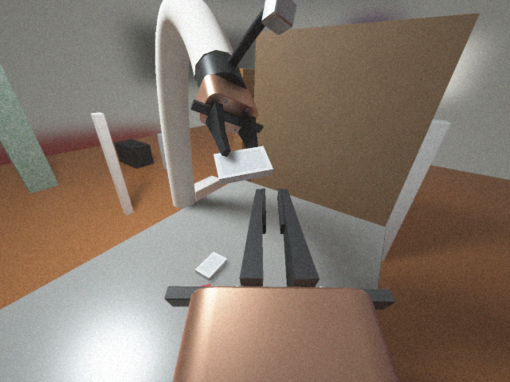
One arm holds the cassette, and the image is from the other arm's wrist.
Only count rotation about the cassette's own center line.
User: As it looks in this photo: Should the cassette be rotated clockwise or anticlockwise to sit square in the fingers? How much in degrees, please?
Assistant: 31 degrees clockwise
